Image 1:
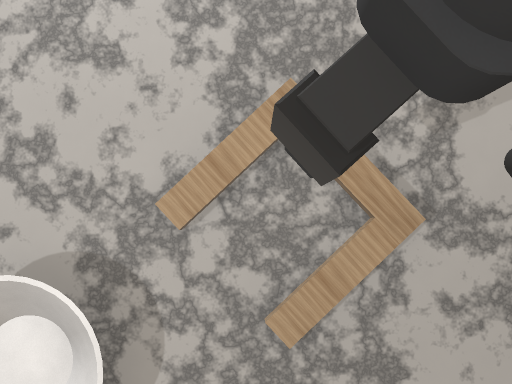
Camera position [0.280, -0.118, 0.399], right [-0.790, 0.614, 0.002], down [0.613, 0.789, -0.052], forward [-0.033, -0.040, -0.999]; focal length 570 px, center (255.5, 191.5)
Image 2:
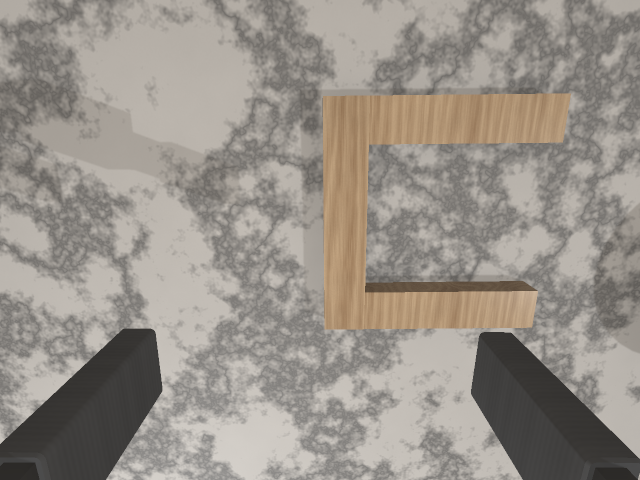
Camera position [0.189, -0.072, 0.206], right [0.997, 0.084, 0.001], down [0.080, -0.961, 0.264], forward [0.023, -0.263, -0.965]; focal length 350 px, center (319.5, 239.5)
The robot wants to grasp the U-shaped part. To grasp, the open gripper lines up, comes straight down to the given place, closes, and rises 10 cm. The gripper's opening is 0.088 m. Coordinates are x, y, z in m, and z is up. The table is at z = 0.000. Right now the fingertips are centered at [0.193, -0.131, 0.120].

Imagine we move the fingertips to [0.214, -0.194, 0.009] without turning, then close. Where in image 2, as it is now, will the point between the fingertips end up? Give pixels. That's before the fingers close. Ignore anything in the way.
[344, 345]

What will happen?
The fingers miss it, and close on air.

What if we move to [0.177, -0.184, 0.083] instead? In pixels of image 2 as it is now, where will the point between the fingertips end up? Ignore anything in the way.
[269, 414]

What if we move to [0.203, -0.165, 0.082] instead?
[336, 379]

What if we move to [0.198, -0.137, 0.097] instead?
[332, 338]
